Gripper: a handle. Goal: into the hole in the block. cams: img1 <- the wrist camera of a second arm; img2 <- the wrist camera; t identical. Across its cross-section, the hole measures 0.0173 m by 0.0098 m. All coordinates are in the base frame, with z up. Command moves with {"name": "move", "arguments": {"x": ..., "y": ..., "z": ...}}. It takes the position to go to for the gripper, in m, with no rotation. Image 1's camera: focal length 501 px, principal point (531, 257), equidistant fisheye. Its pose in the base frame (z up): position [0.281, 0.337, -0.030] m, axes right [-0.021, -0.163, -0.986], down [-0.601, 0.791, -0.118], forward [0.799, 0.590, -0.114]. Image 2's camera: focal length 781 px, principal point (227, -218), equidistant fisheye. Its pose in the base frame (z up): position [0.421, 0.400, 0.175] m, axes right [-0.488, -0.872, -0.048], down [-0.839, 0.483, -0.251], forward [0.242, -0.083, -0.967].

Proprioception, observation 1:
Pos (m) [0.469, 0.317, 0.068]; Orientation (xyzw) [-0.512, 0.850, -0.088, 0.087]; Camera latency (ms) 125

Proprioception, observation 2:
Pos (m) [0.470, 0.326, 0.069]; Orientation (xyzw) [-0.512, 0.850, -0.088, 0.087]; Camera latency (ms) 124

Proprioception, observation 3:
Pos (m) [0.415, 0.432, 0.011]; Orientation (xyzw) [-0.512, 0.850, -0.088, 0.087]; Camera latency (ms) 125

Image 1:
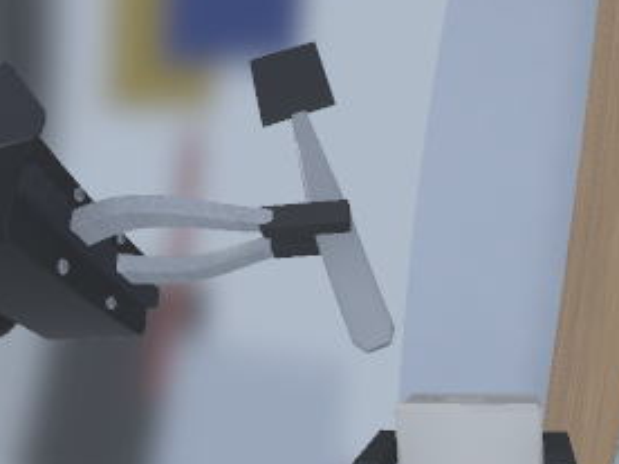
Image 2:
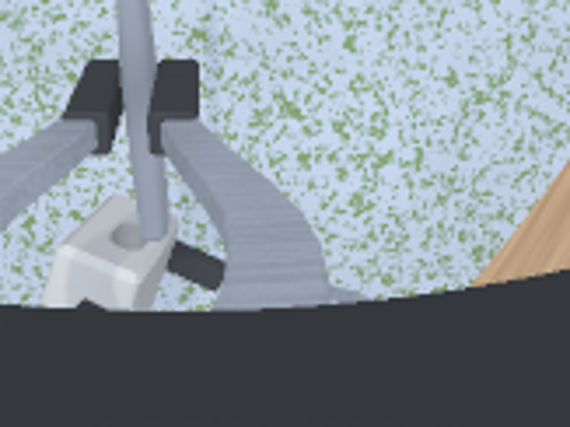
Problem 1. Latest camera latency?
125 ms
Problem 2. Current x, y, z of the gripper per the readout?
[0.415, 0.432, 0.011]
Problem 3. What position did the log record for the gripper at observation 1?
[0.469, 0.317, 0.068]
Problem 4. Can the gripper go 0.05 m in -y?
{"name": "move", "arguments": {"x": 0.415, "y": 0.382, "z": 0.011}}
